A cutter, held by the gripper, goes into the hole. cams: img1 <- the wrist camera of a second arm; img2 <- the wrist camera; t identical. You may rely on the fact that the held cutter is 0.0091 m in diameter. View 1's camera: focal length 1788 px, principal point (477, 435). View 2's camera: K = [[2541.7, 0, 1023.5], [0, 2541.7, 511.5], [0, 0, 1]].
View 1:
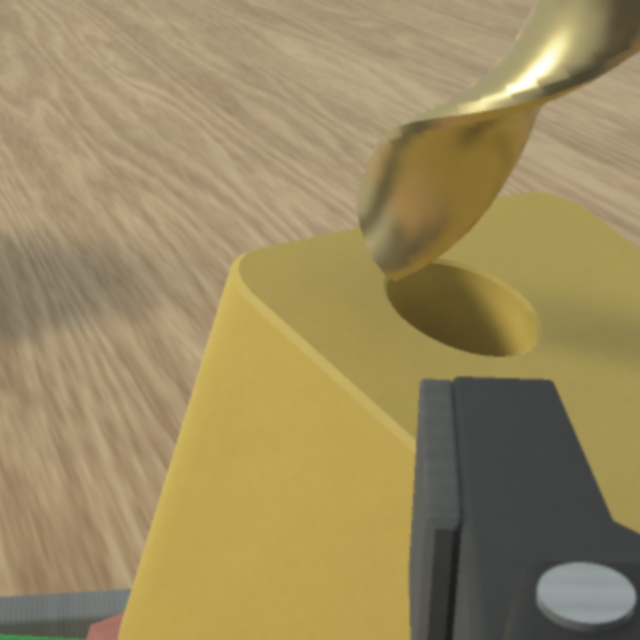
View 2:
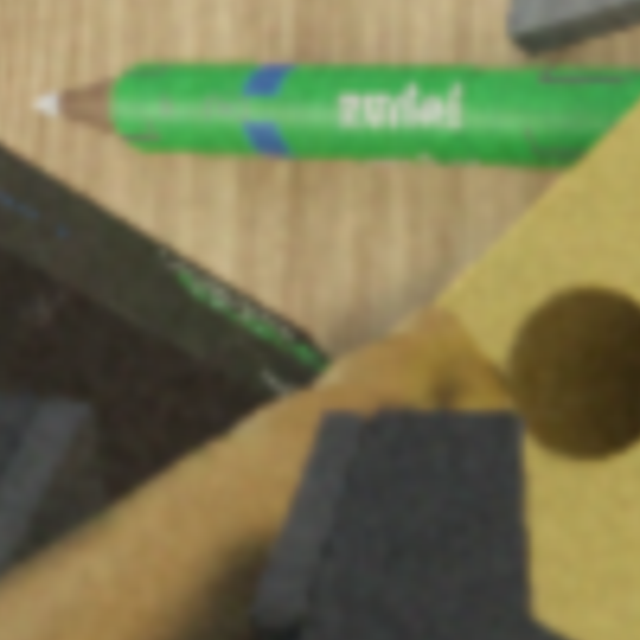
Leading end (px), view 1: (382, 231)
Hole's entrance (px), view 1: (463, 305)
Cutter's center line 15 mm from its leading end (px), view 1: (501, 101)
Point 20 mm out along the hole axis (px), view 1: (557, 72)
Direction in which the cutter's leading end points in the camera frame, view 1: [-0.57, 0.51, 0.65]
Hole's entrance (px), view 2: (589, 373)
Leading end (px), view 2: (455, 366)
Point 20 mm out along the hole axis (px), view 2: (467, 333)
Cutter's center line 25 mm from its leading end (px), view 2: (390, 422)
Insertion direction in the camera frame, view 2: [0.20, 0.07, 0.98]
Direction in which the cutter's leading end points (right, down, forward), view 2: [-0.07, -0.18, 0.98]
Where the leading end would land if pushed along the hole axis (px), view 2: (482, 374)
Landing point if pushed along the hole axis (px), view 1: (365, 279)

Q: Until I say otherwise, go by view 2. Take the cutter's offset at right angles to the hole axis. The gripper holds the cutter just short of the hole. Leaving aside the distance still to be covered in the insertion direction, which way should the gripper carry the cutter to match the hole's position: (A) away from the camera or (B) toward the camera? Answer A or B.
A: B

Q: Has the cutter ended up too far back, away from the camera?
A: Yes

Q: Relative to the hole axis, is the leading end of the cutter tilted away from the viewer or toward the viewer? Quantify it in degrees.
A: 19 deg away

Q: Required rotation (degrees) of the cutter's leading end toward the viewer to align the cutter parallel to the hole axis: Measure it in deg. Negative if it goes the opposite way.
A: 19

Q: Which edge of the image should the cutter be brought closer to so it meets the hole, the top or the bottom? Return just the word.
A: top

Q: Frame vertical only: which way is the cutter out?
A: Toward the bottom

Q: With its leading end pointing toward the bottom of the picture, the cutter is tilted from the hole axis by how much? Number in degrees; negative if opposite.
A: -9

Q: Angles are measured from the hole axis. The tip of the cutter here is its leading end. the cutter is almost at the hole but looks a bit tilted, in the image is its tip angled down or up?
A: its tip is angled up.

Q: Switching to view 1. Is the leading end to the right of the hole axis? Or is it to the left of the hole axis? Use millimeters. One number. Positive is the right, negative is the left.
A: -7.5

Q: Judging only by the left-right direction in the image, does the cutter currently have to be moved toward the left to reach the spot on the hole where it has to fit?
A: No
